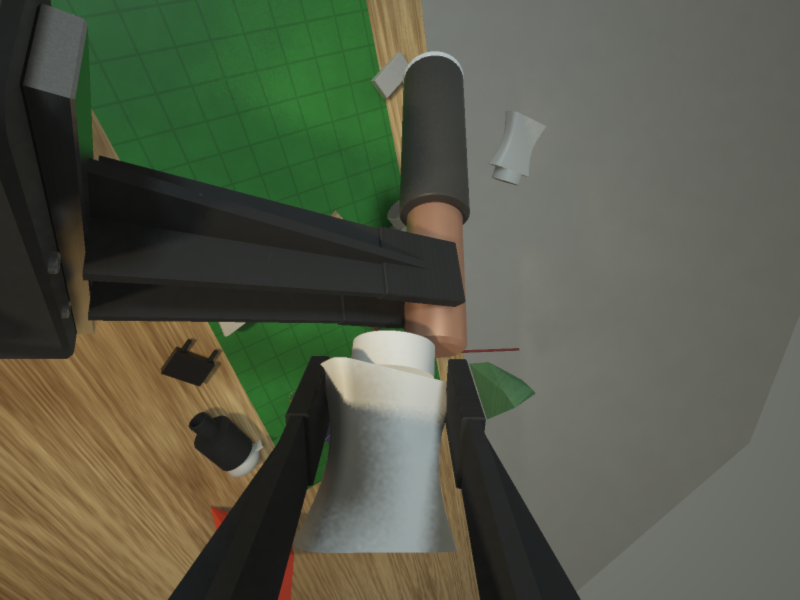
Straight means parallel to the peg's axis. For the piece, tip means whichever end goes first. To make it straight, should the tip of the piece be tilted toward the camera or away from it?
The tip should be tilted 2.1° toward the camera.

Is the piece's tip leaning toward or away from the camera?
It's leaning away from the camera.

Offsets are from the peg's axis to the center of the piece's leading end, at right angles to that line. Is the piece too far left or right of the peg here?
left

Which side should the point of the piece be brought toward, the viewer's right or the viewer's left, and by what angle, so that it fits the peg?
The viewer's left, 2.1°

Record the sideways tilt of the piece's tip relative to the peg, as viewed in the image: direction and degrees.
Right, 2.1°

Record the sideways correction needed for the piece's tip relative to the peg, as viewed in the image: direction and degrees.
Left, 2.1°

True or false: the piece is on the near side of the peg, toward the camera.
True

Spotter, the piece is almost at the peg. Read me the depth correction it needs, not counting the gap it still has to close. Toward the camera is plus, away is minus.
-10.0 mm

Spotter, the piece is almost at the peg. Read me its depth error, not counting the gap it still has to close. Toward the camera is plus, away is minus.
+10.0 mm
